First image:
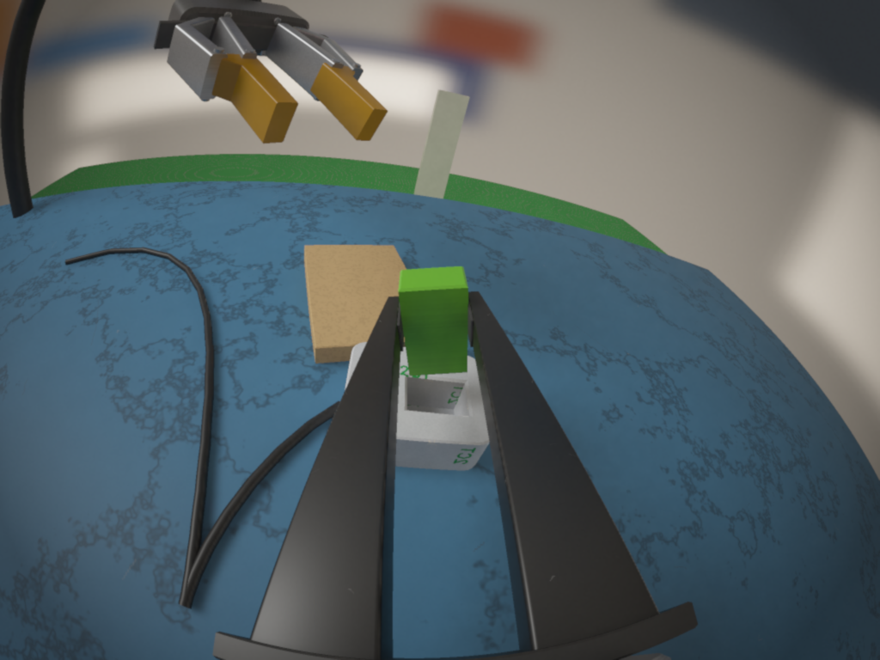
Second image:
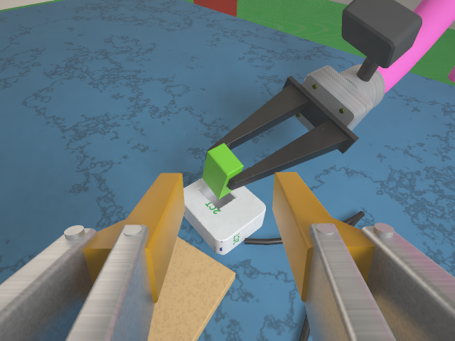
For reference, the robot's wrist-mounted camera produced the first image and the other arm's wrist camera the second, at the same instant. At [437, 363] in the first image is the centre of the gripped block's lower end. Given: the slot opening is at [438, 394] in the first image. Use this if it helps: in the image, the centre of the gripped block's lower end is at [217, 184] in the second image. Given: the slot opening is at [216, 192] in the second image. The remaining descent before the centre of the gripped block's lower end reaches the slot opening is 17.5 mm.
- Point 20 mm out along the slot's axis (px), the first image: [448, 364]
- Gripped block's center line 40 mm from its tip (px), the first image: [432, 282]
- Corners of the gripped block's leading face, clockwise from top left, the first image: [412, 353], [462, 350], [465, 372], [411, 375]
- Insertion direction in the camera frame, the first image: [-0.22, 0.76, 0.61]
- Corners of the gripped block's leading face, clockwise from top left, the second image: [203, 178], [216, 171], [231, 190], [218, 198]
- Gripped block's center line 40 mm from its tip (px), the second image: [225, 159]
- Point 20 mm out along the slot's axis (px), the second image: [216, 178]
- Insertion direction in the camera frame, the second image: [-0.03, 0.69, 0.72]
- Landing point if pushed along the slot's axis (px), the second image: [217, 197]
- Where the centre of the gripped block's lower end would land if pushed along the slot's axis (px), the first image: [429, 389]
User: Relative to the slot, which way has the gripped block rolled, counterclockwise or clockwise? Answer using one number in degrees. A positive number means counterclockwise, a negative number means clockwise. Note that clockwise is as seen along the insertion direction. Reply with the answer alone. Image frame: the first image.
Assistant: -1
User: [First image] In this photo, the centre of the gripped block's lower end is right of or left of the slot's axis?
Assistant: Left
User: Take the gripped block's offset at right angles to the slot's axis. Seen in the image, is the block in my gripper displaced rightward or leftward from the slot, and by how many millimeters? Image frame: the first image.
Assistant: Leftward, 4.7 mm
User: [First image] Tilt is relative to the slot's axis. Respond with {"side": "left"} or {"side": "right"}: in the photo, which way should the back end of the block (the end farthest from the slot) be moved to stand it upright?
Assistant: {"side": "right"}
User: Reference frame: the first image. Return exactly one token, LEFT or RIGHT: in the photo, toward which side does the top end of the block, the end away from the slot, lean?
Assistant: LEFT
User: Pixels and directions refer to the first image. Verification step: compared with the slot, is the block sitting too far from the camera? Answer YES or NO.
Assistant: YES
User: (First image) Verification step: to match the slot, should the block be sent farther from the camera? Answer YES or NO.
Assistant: NO
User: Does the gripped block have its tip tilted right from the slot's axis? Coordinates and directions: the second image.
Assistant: No
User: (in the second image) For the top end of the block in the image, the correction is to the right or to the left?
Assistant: left
